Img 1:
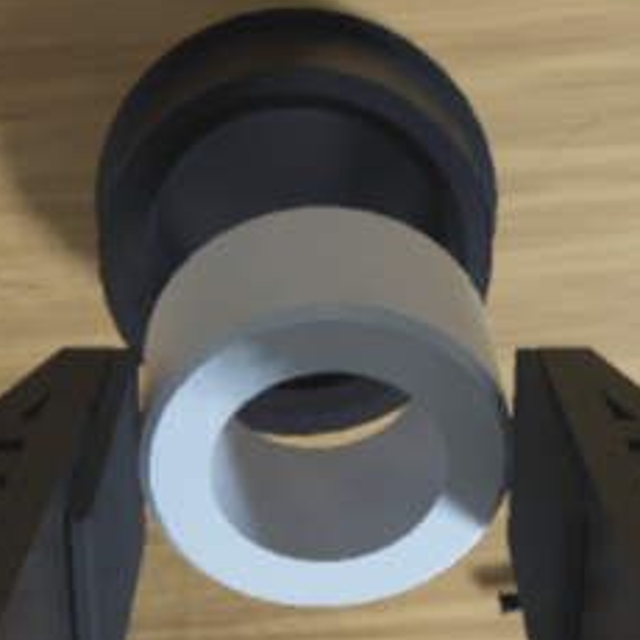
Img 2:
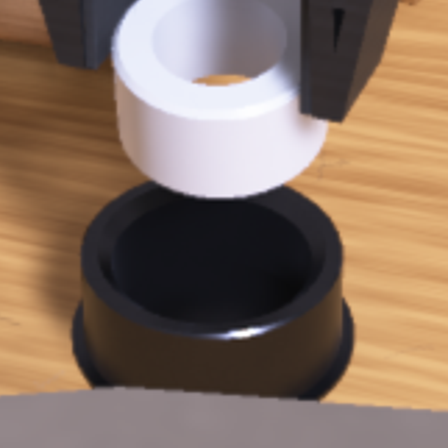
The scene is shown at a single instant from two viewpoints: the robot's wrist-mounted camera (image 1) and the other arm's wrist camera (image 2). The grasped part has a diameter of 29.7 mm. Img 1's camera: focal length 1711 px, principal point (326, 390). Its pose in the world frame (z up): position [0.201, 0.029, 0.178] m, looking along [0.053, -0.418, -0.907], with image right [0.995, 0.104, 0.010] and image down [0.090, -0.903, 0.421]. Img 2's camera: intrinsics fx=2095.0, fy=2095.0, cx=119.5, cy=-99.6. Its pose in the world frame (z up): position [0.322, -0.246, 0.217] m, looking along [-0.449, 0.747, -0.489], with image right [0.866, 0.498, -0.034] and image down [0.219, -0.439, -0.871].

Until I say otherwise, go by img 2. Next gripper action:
Swing the grasped part's back end 9.8° away from the viewer, pivoting on its leading end. Move the grasped part 1.9 mm to the left and 0.9 mm away from the viewer. Then slide it straight in.
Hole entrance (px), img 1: (295, 261)
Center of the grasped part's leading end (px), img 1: (318, 359)
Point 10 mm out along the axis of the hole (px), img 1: (294, 299)
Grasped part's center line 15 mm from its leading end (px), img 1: (327, 464)
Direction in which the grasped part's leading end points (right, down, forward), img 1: [-0.05, -0.56, 0.82]
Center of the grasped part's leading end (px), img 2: (222, 120)
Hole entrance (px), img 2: (211, 247)
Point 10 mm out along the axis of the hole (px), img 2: (210, 193)
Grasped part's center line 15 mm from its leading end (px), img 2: (219, 43)
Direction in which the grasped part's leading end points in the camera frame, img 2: [0.06, 0.77, 0.63]
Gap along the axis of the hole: 23.6 mm
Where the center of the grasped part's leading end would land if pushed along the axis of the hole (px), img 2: (224, 251)
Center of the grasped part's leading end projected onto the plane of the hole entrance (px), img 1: (316, 262)
